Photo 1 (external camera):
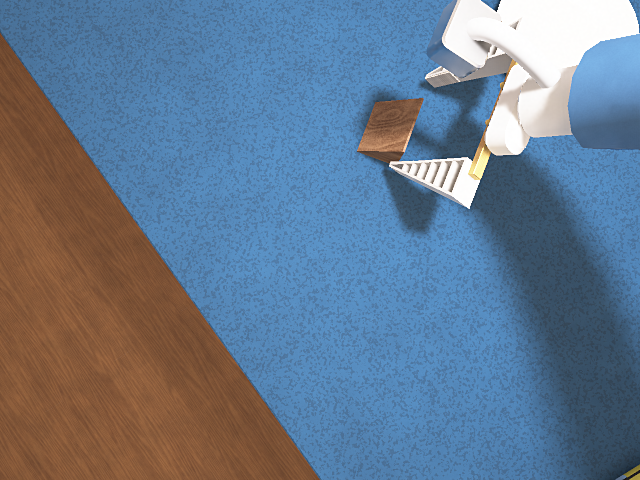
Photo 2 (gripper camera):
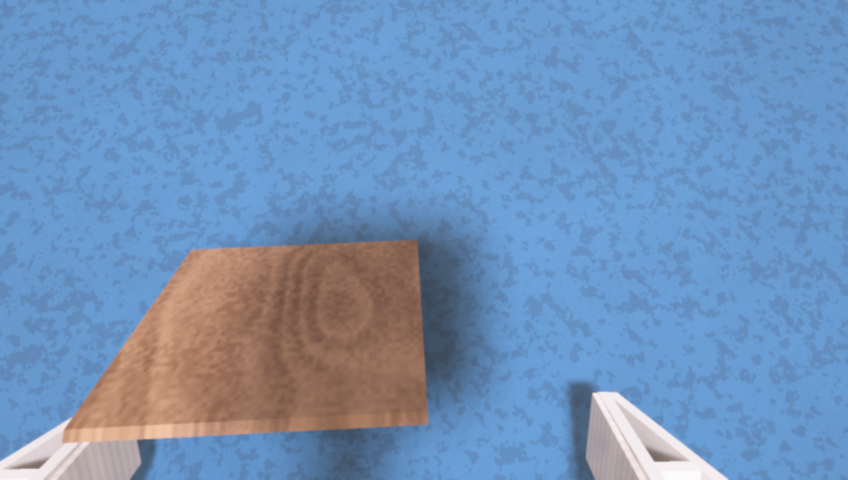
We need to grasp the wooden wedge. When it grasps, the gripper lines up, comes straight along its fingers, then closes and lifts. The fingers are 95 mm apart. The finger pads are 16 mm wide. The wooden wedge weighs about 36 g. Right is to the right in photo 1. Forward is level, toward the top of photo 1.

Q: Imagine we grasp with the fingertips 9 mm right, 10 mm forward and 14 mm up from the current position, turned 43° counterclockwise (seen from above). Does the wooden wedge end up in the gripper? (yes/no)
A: no
